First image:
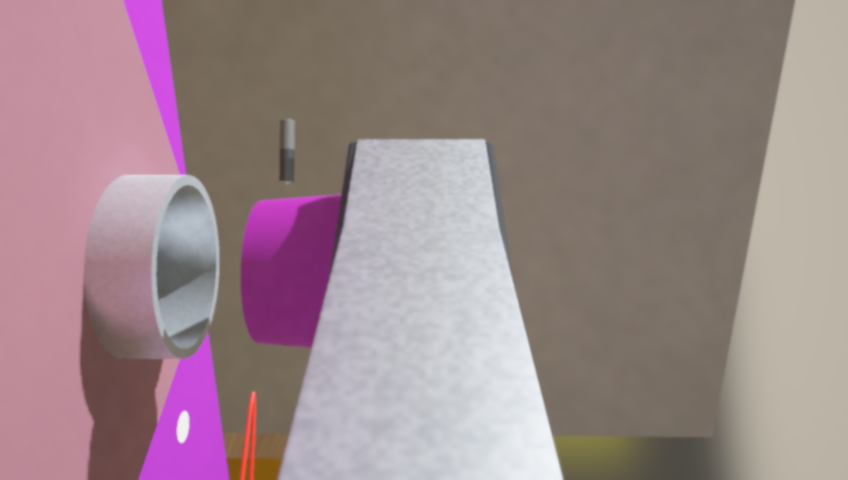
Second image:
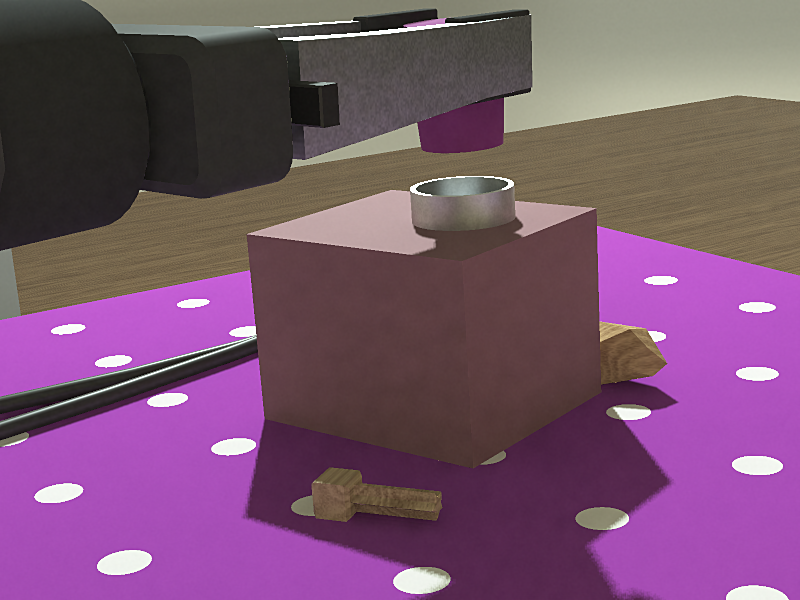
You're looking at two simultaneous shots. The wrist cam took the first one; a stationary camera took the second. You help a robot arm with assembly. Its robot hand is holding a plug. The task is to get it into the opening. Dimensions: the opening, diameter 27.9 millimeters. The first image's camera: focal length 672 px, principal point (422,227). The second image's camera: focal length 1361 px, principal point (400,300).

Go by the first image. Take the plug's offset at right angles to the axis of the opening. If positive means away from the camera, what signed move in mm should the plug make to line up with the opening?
-1 mm

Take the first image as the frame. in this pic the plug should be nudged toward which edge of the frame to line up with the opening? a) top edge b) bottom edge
a

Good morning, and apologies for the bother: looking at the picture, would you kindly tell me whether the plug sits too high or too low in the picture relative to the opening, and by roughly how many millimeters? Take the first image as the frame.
Too low, by 1 mm

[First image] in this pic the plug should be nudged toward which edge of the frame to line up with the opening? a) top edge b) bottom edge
a
